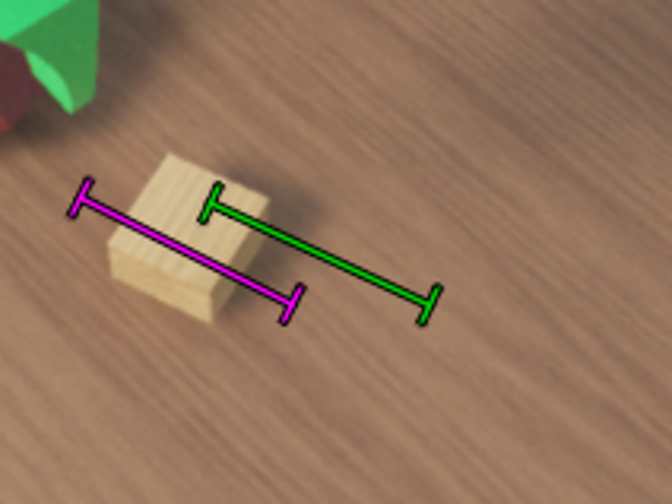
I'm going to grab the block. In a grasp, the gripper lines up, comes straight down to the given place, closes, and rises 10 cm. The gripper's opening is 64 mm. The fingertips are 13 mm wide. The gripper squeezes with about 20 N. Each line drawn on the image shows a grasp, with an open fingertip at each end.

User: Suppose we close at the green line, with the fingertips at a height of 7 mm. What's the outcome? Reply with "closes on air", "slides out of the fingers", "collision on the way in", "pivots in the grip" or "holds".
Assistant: collision on the way in
